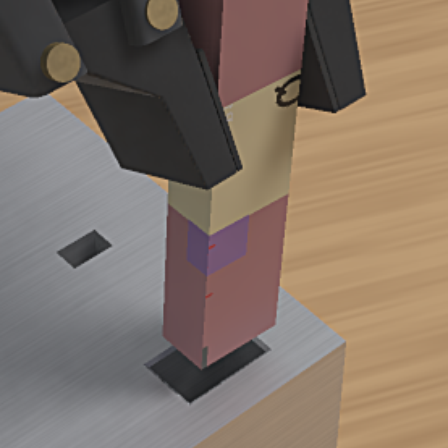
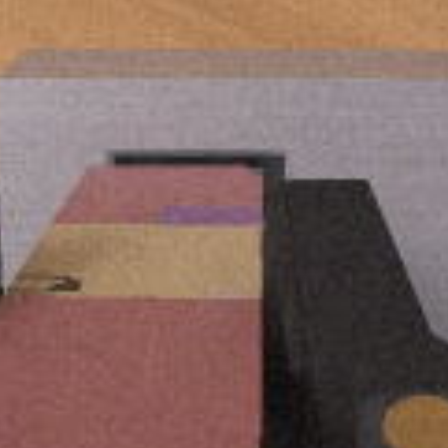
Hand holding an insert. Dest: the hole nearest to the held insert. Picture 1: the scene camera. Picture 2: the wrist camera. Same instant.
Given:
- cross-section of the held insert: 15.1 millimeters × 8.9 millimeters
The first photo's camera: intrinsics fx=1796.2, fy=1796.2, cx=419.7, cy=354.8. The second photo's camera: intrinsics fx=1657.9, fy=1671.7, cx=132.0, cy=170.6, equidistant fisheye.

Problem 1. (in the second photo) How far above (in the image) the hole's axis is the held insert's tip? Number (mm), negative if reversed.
0

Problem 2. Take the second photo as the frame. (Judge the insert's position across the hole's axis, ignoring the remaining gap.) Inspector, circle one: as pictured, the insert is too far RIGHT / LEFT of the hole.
Left

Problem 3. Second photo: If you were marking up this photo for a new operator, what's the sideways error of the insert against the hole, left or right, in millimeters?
Left, 2 mm

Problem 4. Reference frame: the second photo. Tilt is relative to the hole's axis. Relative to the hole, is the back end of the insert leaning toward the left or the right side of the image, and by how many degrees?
Toward the left side, 4.5 degrees

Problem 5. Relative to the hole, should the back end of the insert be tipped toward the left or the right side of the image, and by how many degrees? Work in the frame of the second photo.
Toward the right side, 4.5 degrees

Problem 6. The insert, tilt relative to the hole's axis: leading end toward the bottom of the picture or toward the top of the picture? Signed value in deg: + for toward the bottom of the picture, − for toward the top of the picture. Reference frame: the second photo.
-1.3

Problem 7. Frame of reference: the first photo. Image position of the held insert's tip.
(219, 330)

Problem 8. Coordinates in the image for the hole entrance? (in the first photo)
(208, 356)

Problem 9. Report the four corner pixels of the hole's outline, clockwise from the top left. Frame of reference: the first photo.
(148, 364), (225, 314), (266, 349), (189, 401)

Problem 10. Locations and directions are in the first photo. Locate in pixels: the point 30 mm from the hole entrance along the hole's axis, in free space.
(208, 221)

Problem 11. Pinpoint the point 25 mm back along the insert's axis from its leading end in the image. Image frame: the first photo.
(227, 208)

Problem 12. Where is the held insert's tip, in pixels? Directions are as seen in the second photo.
(175, 216)

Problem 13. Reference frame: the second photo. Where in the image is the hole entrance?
(199, 209)

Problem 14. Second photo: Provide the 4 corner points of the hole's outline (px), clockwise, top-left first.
(113, 156), (286, 156), (284, 260), (113, 260)

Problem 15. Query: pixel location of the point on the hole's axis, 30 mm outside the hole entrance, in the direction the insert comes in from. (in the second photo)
(216, 274)

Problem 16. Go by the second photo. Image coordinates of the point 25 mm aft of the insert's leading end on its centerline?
(157, 280)

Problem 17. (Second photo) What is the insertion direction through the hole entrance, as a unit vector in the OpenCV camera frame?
[0.00, -0.13, 0.99]

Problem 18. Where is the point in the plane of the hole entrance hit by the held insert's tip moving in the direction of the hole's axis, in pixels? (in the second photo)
(174, 208)

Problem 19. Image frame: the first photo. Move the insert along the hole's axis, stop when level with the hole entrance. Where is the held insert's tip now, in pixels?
(219, 349)
